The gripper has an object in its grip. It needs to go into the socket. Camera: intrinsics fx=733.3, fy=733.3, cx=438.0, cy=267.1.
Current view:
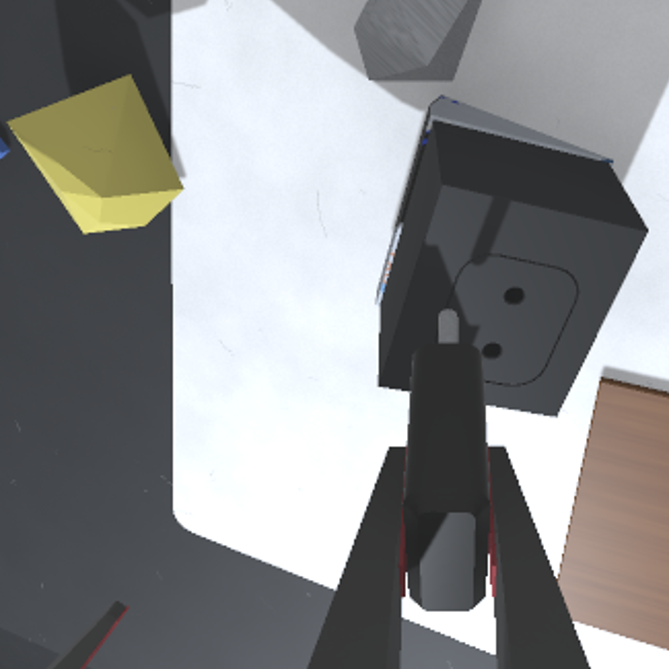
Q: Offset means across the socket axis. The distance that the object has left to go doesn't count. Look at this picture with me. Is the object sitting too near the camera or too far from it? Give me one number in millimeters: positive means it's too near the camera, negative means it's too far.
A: +8.5 mm

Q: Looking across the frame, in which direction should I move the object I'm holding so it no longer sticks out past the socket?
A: To the right.

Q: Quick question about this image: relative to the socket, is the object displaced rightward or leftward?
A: It's displaced leftward.

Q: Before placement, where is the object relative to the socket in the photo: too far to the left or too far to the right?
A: It's too far to the left.

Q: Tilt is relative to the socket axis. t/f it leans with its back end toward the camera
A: false

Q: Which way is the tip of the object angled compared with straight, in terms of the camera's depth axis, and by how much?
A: Toward the camera, 2°

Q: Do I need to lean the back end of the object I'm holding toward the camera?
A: Yes.

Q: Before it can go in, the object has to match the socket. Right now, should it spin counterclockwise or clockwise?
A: clockwise

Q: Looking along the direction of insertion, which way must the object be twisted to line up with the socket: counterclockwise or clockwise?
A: clockwise

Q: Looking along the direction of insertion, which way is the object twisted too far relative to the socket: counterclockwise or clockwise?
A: counterclockwise

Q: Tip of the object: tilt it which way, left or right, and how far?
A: 4° to the left

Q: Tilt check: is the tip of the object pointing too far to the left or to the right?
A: right
